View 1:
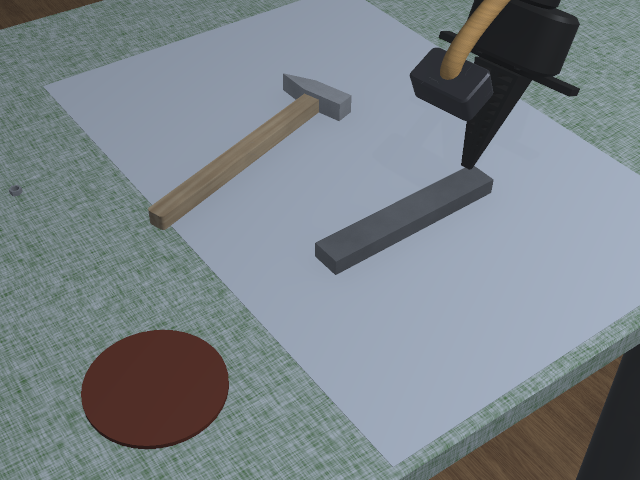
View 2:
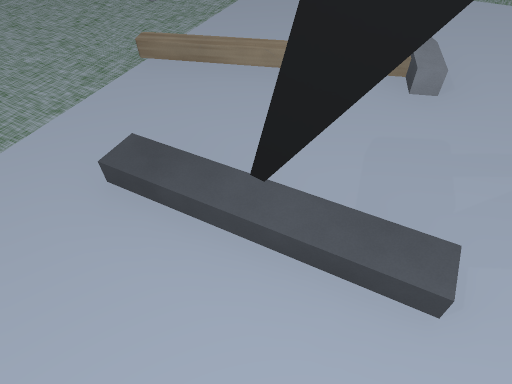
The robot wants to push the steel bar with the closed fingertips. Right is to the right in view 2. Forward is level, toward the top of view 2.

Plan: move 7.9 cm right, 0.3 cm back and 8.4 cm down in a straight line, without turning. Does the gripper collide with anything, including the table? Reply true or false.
true
